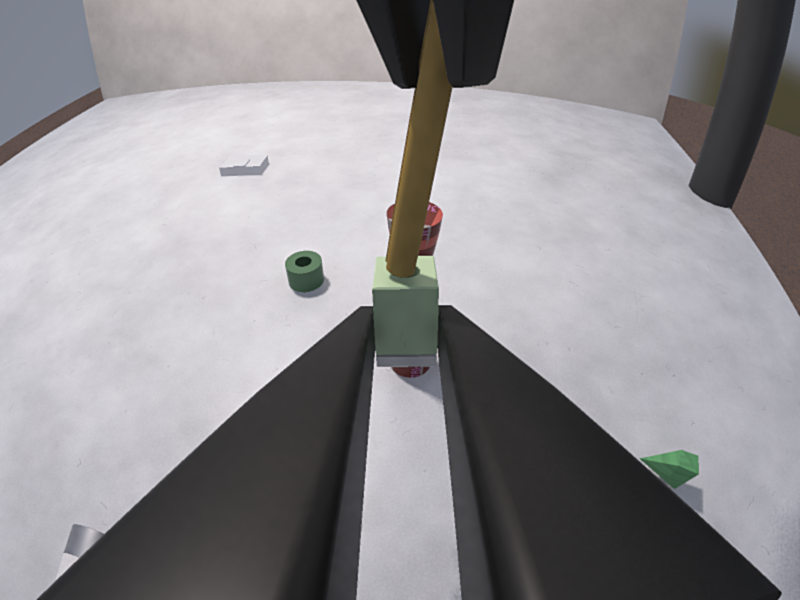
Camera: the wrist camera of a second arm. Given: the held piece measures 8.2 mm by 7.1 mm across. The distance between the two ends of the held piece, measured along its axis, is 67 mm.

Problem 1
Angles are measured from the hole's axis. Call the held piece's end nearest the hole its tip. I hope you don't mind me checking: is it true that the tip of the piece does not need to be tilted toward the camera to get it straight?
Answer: No

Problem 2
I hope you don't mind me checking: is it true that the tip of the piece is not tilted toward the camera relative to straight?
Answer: Yes

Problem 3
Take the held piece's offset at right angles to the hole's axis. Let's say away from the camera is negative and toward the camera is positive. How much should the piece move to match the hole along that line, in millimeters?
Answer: -2.4 mm

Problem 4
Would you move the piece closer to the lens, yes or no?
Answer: No

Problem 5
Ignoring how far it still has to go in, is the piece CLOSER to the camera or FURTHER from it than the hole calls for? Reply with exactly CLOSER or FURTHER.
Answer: CLOSER

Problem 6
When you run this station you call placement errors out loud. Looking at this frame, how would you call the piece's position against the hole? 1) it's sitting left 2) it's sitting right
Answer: 1

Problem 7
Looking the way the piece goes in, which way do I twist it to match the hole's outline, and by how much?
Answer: Clockwise, 42°

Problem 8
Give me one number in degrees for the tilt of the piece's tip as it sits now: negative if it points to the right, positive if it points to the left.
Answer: +10°

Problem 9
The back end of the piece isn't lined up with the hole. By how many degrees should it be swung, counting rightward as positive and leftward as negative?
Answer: -10°

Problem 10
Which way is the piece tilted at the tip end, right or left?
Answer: Left
